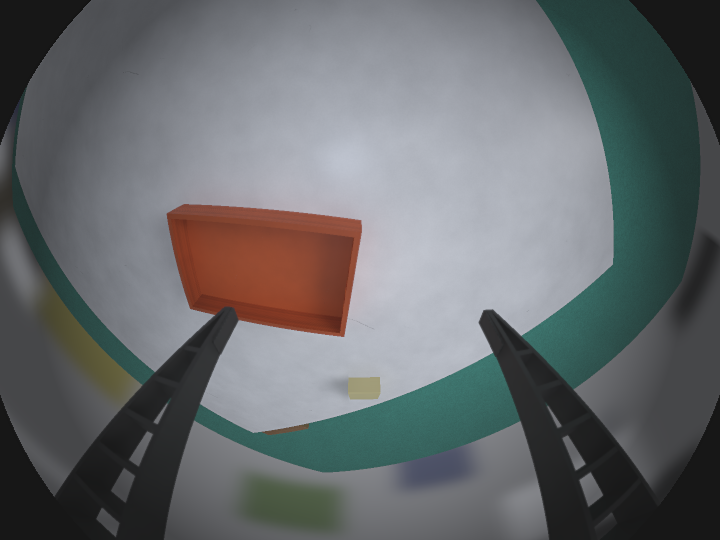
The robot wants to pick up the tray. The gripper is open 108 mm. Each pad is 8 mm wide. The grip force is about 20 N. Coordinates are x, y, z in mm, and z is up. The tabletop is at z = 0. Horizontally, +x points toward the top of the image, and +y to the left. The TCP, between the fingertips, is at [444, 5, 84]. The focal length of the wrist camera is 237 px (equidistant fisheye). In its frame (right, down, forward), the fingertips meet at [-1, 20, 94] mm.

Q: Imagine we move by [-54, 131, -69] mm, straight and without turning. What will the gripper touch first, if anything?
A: Nothing

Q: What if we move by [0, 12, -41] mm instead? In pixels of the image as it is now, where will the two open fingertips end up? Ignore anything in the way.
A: [247, 265] and [433, 267]

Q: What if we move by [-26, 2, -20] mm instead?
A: [260, 325] and [450, 327]
